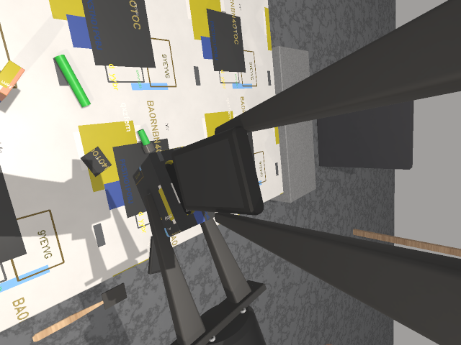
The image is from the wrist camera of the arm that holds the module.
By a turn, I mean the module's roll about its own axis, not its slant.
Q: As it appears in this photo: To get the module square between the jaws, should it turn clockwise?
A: yes

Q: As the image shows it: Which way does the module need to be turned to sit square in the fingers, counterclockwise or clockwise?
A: clockwise

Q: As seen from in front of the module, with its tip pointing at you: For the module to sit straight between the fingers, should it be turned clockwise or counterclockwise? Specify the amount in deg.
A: counterclockwise, 13 degrees
